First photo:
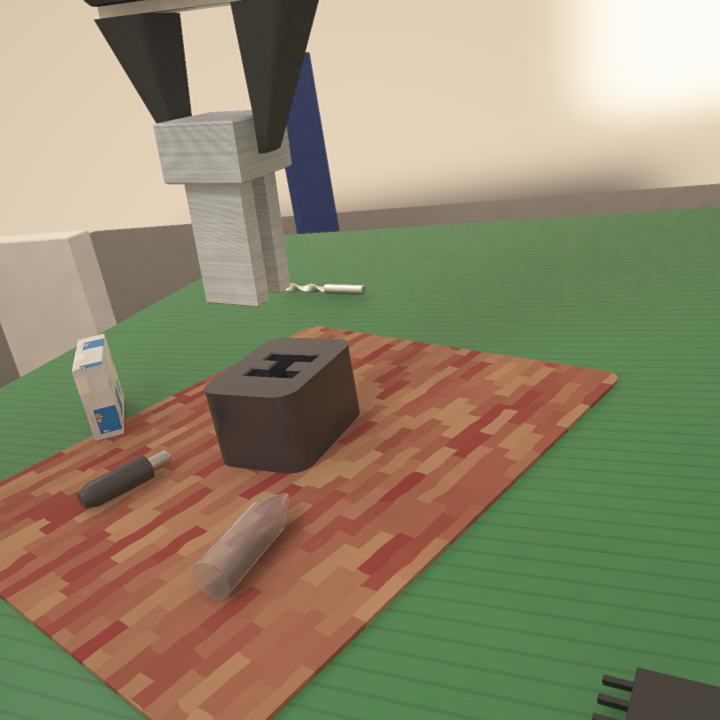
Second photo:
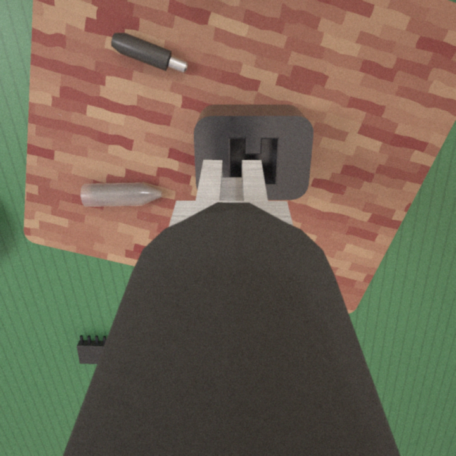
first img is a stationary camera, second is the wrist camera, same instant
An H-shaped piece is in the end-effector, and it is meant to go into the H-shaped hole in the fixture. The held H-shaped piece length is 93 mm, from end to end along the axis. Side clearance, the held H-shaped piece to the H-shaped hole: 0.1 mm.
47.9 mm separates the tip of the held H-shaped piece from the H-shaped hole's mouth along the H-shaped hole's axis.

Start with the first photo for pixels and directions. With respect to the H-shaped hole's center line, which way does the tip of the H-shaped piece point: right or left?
Left

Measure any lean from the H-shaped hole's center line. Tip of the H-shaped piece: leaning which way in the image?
Left

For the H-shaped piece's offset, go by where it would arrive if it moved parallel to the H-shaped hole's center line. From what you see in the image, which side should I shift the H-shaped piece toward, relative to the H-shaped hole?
The right

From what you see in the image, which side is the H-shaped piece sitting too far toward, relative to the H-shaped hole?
The left

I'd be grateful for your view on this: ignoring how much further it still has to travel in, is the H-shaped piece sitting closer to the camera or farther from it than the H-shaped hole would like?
closer

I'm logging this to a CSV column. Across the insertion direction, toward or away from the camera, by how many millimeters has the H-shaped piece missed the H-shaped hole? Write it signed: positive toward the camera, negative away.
11.7

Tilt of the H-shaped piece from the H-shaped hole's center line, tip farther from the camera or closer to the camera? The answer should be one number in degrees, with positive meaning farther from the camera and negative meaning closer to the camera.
2.6
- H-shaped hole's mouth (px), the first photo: [281, 364]
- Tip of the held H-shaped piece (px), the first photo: [249, 295]
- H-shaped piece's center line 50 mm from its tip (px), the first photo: [234, 203]
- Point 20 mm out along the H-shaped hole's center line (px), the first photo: [275, 332]
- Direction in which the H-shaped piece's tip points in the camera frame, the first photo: [0.09, 0.90, 0.42]
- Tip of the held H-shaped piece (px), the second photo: [232, 185]
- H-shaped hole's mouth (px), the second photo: [253, 162]
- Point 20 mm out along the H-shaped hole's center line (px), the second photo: [254, 171]
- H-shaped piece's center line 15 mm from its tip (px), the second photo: [232, 196]
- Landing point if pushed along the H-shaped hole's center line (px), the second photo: [232, 161]
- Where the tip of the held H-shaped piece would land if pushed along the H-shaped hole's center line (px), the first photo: [267, 375]
